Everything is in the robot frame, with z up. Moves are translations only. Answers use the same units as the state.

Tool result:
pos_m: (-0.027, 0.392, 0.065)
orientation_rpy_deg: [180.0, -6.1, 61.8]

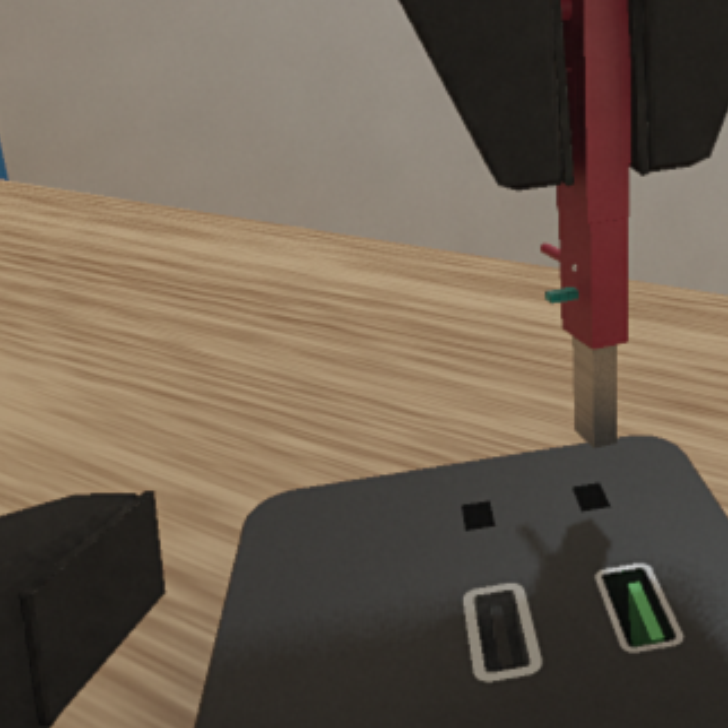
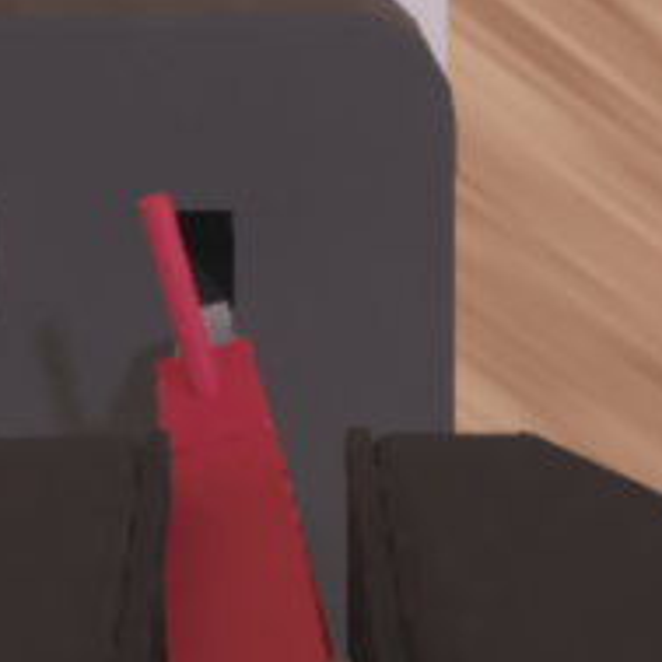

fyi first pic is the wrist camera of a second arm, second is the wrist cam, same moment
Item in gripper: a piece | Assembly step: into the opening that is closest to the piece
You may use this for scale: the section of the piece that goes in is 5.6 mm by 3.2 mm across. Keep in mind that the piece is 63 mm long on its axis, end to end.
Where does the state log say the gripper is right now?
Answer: (-0.027, 0.392, 0.065)
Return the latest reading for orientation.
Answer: [180.0, -6.1, 61.8]
